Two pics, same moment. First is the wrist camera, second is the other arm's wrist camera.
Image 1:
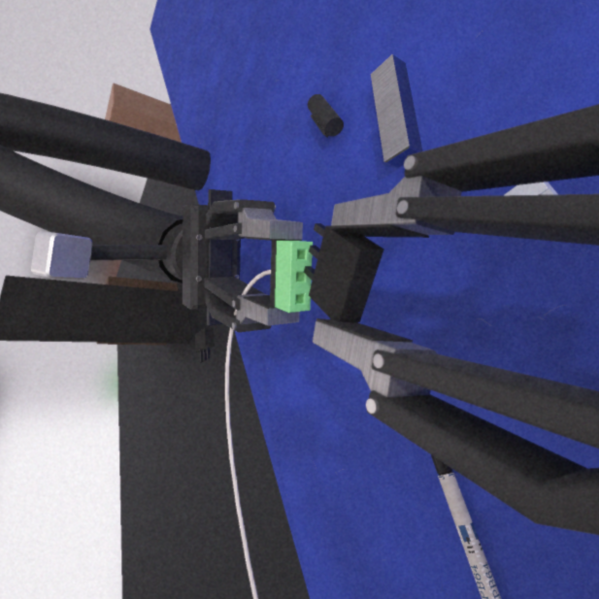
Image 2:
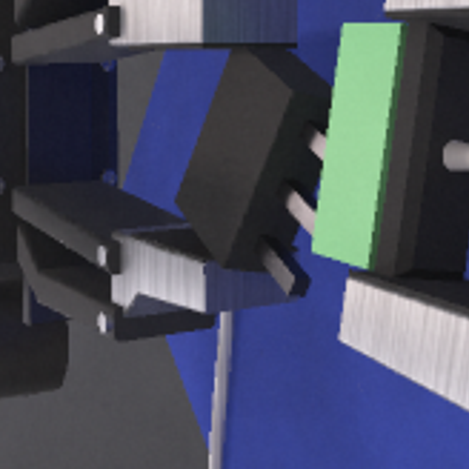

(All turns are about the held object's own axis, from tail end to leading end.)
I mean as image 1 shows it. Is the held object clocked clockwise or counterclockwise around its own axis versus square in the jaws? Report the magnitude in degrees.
12° counterclockwise
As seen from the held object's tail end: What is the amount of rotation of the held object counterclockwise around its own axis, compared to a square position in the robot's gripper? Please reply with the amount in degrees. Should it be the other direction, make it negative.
12
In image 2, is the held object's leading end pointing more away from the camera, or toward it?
Toward
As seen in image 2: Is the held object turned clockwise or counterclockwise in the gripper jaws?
Clockwise
